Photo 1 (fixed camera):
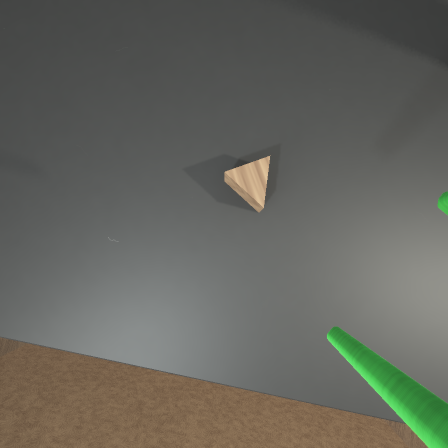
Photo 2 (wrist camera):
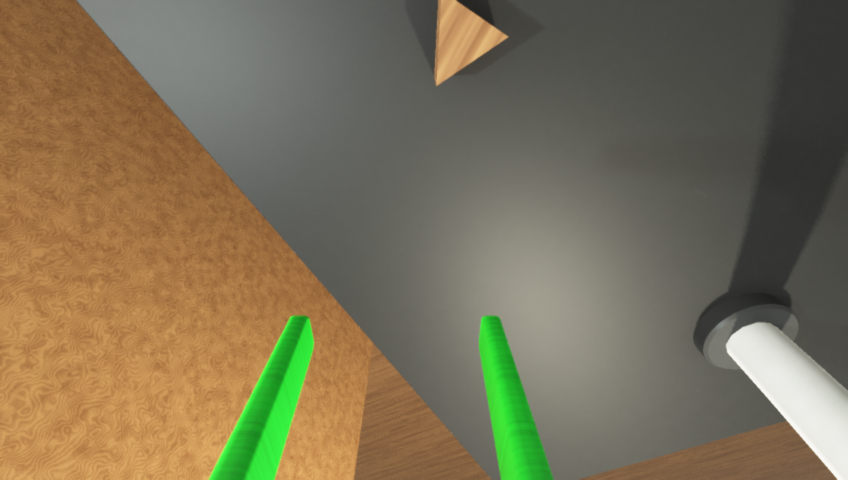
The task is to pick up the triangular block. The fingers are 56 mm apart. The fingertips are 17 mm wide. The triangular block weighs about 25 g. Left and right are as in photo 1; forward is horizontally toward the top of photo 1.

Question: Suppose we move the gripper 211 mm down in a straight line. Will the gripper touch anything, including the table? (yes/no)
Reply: yes
